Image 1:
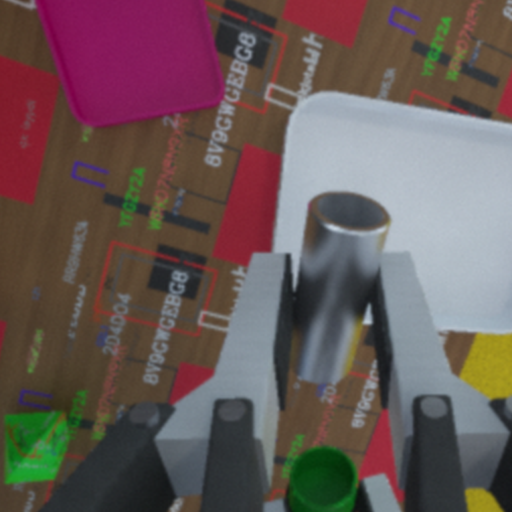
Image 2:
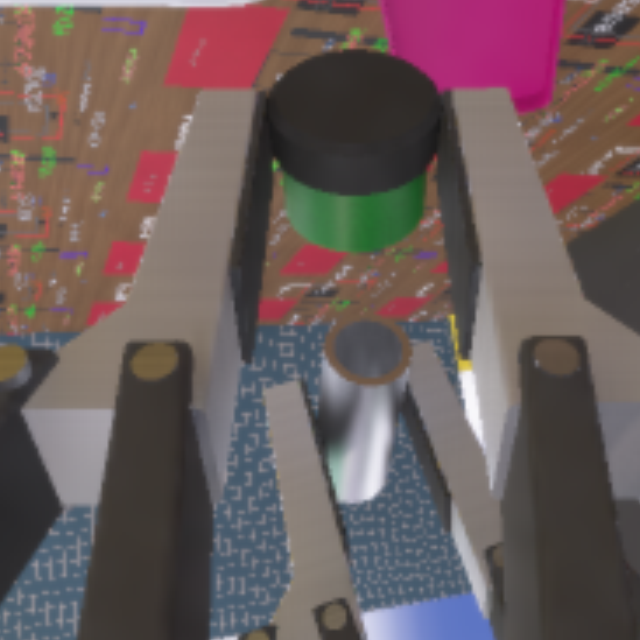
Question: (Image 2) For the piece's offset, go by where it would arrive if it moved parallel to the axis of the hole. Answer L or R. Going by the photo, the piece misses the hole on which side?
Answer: R
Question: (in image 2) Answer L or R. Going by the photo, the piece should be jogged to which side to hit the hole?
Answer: L
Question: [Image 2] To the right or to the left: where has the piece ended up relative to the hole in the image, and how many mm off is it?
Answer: To the right, 2.6 mm
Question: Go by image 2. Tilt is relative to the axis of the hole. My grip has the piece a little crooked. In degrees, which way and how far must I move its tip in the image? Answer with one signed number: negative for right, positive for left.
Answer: 5°
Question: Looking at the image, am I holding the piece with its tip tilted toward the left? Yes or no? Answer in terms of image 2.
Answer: No
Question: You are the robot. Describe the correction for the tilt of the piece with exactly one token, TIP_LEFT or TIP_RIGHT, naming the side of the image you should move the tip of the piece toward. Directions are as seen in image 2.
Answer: TIP_LEFT
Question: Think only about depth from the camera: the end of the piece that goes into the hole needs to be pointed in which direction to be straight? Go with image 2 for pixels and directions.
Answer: Toward the camera
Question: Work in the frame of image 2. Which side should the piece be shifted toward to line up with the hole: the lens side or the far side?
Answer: the lens side
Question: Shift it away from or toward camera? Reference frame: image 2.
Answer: Toward
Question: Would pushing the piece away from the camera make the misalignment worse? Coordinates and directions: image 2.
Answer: Yes
